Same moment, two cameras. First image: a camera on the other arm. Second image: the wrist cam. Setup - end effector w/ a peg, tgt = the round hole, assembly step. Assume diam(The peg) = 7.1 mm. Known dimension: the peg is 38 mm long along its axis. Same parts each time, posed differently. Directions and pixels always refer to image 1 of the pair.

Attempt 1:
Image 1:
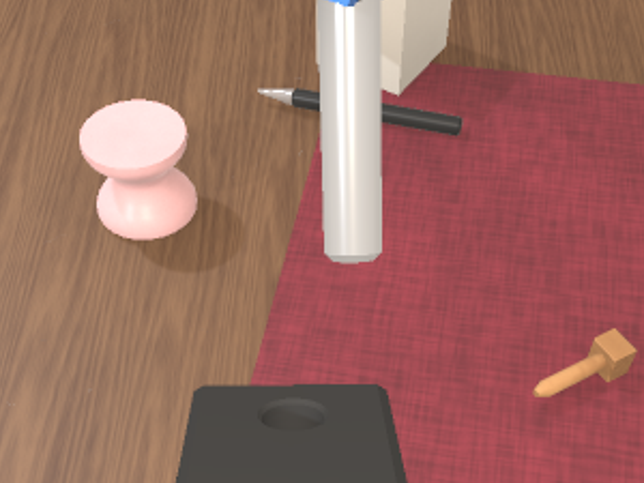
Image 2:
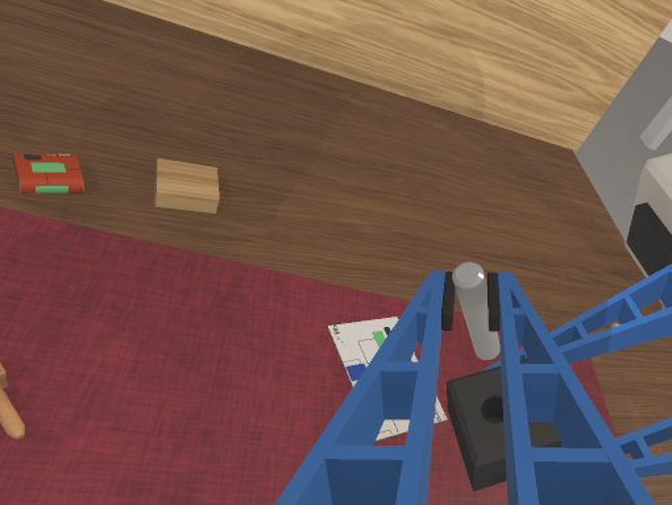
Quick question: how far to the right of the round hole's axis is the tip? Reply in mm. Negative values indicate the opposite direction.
+7.6
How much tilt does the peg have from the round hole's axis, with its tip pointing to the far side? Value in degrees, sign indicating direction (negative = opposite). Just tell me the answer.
-10
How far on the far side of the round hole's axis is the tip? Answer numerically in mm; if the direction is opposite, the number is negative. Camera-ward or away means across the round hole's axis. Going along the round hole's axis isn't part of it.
+0.5
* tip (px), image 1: (353, 259)
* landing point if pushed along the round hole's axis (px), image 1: (348, 412)

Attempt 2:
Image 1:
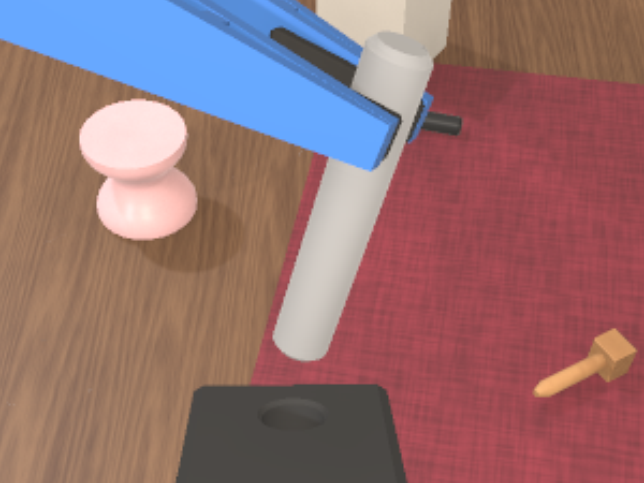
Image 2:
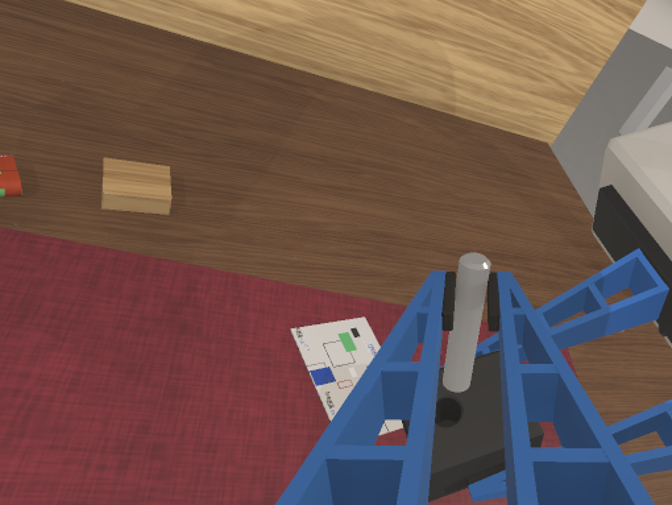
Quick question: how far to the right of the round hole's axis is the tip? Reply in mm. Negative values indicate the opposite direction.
+0.7
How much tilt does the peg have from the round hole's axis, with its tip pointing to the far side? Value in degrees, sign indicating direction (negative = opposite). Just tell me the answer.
+14
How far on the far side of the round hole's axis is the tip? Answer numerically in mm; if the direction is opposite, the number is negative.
-3.3
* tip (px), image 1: (298, 348)
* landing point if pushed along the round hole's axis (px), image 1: (298, 425)

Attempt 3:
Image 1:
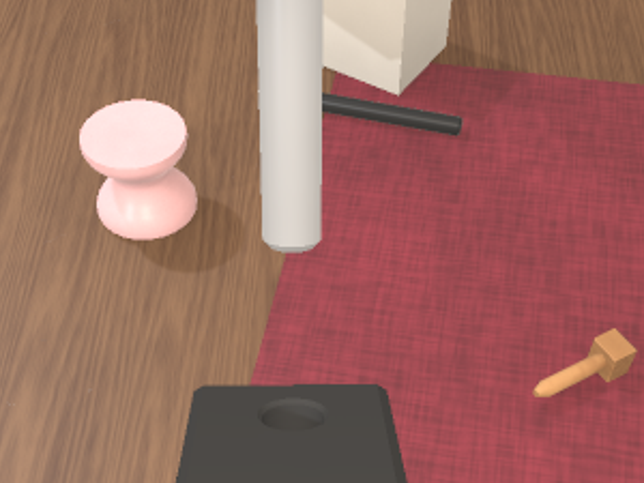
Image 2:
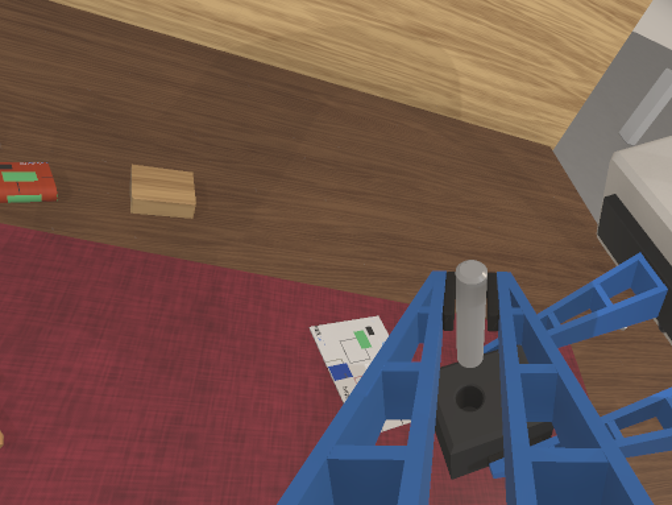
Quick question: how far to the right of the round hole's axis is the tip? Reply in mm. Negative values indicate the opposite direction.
0.0
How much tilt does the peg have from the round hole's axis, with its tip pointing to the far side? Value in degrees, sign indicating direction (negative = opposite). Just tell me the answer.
0
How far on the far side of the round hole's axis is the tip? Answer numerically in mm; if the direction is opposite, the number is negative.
0.0
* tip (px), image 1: (291, 246)
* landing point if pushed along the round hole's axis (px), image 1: (293, 414)

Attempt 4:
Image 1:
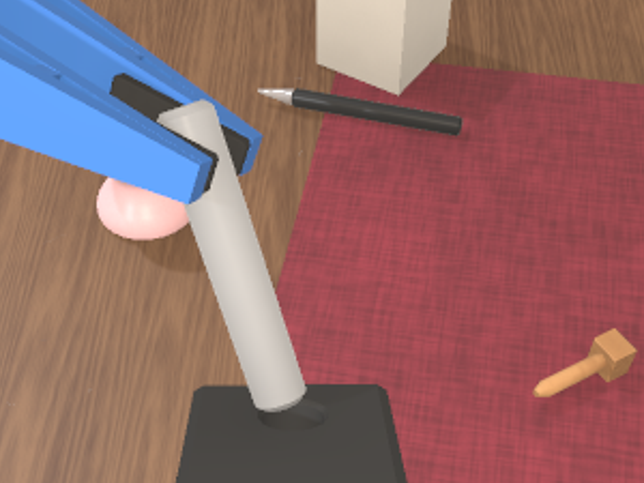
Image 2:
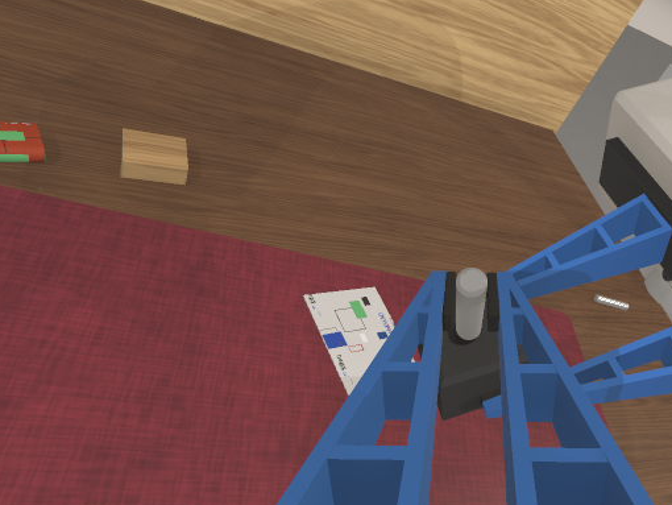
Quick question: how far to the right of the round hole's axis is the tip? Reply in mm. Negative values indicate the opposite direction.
-1.4
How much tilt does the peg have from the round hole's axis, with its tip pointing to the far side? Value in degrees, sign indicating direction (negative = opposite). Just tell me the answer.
-5
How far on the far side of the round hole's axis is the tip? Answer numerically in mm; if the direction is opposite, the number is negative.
-1.6
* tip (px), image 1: (282, 402)
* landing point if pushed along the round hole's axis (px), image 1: (282, 419)
